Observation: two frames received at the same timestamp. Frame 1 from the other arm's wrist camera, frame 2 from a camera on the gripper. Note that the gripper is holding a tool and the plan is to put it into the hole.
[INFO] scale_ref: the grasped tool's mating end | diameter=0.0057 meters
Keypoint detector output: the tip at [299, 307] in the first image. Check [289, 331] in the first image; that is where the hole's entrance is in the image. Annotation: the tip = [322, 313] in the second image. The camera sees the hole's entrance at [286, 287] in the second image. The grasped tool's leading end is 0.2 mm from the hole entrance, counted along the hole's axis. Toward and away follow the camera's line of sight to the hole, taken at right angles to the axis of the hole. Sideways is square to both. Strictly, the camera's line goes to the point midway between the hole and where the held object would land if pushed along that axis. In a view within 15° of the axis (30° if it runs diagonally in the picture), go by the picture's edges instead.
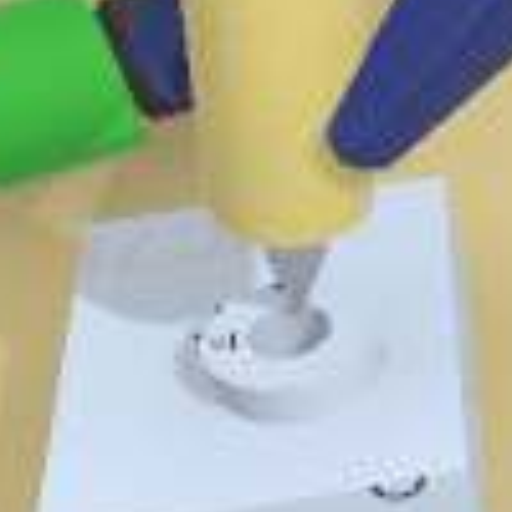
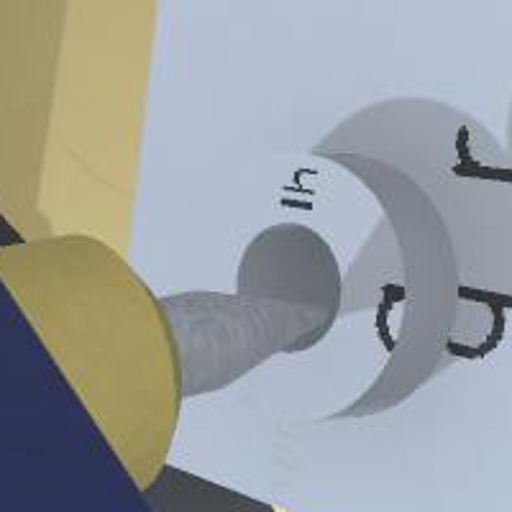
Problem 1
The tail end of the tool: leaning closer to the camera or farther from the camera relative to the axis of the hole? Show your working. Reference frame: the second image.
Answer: If it were straight, the tool would be seen about 39° from end-on
It's seen about 48° from end-on
Its tail end leans 48 - 39 = 9° farther from the camera, so its tip points closer to the camera
Final answer: Farther
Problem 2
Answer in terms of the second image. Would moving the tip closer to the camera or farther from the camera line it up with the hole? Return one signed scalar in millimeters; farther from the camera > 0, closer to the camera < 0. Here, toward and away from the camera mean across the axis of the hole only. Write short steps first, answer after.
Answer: The second image: tip at [322, 313], hole at [286, 287]
The first image: tip at [299, 307], hole at [289, 331]
Let g be the gap along the axis, d the offset away from the second image's camera, and s the offset downward in the second image
s ≈ 1.6 mm
In the second image it looks -1.9 mm out along the axis: 0.64 g + 0.76 d - 0.01 s = -1.9
In the first image it looks 2.0 mm out along the axis: 0.76 g - 0.65 d + 0.01 s = 2.0
Solving: g = 0.3 mm, d = -2.7 mm
Final answer: 2.7
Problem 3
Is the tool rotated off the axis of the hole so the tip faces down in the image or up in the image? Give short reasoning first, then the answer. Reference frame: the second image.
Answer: Tip at [322, 313]
10 mm back along its center line: [183, 345]
If it were straight, that would be at [199, 319]
The difference has a component of 25.5 px down in the image
At about 18.35 px/mm, that's 25.5 / 18.35 = 1.4 mm
Its tail end leans asin(1.4 / 10) = 8° that way, so its tip points up in the image
Final answer: Up
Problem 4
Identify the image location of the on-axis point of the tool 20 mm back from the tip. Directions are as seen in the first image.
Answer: [288, 162]
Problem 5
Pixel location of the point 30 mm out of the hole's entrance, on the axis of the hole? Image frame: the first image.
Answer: [206, 80]
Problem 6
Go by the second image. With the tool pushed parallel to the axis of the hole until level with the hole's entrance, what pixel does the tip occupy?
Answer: [325, 313]
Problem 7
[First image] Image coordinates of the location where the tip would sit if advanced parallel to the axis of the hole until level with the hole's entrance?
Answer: [299, 309]
